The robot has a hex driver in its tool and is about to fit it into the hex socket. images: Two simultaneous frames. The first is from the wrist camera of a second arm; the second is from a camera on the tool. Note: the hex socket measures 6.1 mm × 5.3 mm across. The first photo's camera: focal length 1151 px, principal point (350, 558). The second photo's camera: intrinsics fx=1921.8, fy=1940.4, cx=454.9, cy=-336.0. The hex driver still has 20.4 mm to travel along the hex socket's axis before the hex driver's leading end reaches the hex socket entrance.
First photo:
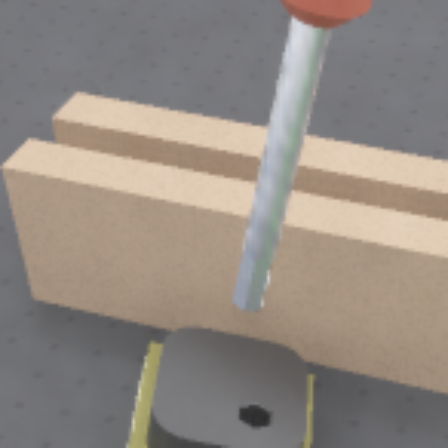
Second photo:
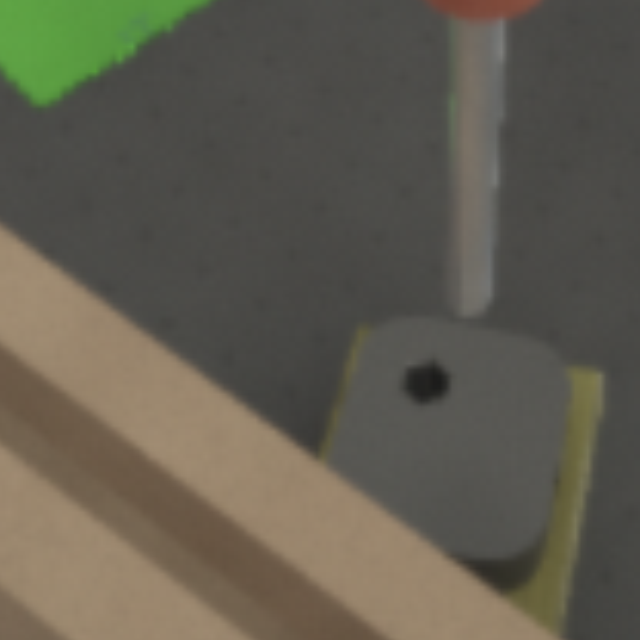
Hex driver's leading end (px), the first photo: (247, 302)
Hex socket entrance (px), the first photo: (255, 415)
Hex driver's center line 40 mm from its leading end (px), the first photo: (302, 61)
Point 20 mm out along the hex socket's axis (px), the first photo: (279, 322)
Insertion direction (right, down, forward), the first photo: [-0.25, 0.63, 0.73]
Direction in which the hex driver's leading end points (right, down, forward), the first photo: [-0.25, 0.62, 0.75]
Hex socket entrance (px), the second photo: (425, 381)
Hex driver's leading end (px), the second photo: (468, 300)
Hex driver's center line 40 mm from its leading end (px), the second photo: (478, 41)
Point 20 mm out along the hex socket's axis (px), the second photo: (426, 274)
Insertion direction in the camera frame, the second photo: [-0.02, 0.82, 0.58]
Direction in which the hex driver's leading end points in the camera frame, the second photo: [-0.02, 0.82, 0.57]
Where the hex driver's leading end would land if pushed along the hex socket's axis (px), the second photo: (464, 410)
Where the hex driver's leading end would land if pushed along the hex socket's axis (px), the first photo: (225, 398)
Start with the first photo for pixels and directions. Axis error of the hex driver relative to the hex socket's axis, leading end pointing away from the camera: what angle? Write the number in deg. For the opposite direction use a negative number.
1
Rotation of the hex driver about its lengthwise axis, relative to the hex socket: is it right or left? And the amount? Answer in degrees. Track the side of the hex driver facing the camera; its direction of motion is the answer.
Hard to tell from this view: probably between 16° left and 19° right. I'd look again from closer, or from another side.
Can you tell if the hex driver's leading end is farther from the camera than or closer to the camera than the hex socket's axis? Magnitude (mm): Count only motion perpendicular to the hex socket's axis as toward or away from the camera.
Farther, 2.1 mm
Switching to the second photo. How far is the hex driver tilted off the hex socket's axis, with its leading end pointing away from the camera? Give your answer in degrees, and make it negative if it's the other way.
-1
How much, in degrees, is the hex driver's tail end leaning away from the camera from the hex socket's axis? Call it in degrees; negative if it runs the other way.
1
